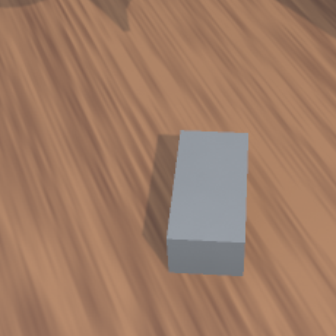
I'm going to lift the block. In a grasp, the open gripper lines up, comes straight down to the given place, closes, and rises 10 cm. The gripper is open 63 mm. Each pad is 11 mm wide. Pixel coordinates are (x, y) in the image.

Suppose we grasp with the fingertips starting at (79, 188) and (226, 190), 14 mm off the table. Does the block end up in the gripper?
No
